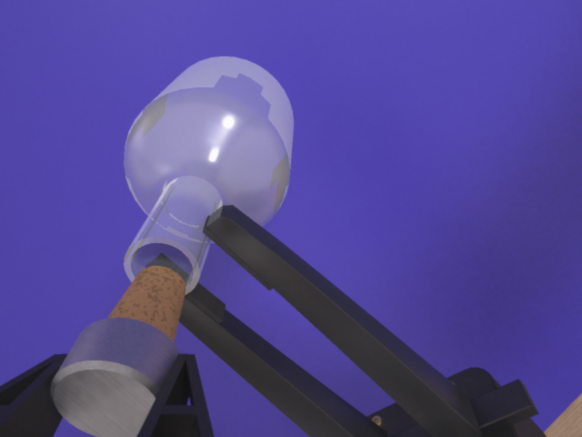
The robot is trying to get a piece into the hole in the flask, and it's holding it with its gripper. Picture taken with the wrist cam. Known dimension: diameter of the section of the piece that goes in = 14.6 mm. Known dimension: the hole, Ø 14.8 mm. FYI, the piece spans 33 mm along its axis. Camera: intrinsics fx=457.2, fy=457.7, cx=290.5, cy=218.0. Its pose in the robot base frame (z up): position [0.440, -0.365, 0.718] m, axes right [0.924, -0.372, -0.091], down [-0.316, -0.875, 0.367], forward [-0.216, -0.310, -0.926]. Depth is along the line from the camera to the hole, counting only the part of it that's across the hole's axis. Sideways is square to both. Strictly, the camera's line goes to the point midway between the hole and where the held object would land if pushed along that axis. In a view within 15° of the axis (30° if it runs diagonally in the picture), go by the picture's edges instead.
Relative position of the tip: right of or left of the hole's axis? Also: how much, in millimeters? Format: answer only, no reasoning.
Right, 1.4 mm
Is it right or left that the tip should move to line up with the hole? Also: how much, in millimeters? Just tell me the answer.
Left, 1.4 mm
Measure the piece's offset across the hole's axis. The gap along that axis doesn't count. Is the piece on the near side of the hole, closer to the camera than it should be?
No
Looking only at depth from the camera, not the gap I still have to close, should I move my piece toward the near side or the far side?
Toward the near side.
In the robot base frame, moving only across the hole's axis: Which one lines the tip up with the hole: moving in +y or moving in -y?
+y
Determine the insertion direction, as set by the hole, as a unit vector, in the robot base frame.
[0.00, 0.16, -0.99]
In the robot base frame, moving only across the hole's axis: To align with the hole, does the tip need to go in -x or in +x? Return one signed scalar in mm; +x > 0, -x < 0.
1.5
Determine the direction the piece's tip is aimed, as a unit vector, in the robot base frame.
[0.00, 0.16, -0.99]
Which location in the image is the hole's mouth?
(161, 269)
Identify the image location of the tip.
(160, 286)
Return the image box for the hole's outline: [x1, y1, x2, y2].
[130, 243, 193, 293]
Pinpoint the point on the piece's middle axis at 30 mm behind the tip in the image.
(114, 391)
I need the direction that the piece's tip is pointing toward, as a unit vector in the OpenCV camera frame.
[0.03, -0.50, 0.87]
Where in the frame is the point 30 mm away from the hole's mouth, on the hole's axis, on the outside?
(115, 368)
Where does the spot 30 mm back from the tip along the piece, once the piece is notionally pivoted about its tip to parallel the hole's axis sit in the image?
(114, 391)
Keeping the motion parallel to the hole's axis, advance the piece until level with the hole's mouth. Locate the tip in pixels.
(163, 280)
